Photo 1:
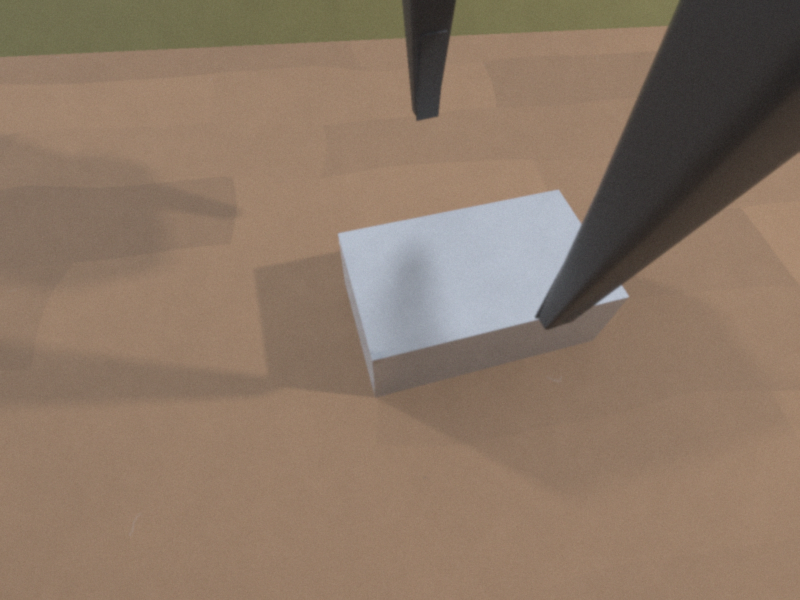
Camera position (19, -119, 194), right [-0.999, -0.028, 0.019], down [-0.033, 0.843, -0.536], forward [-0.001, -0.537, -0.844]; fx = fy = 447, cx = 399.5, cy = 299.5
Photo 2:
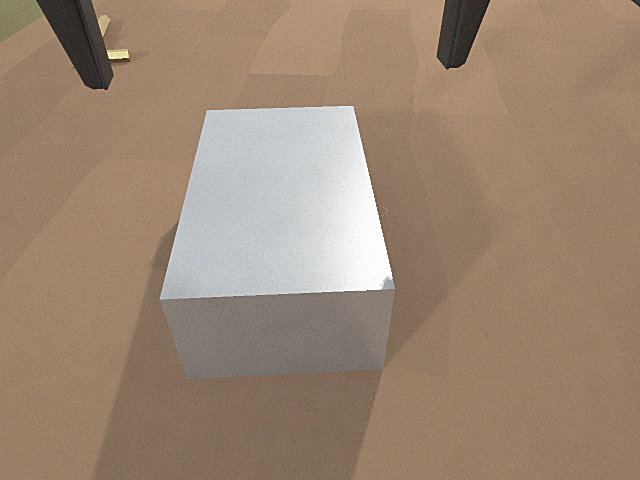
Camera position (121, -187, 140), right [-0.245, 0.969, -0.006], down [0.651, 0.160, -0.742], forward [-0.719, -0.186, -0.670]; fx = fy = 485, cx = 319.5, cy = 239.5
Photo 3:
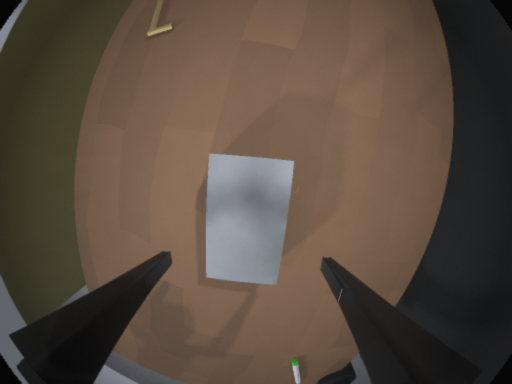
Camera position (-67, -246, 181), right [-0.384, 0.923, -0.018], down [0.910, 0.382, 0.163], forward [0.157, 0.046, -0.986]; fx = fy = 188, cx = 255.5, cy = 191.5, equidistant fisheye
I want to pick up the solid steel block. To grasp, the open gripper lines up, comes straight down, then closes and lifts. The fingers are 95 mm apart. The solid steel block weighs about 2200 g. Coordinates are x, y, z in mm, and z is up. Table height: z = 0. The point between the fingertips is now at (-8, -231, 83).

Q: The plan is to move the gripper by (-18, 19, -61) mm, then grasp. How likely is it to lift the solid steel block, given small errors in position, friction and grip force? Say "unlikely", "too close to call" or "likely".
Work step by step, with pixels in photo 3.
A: Open fingertips: (223, 217) and (326, 219)
Their height above the table: 21 mm
Way in: a finger hits the solid steel block at (219, 229).
Answer: unlikely
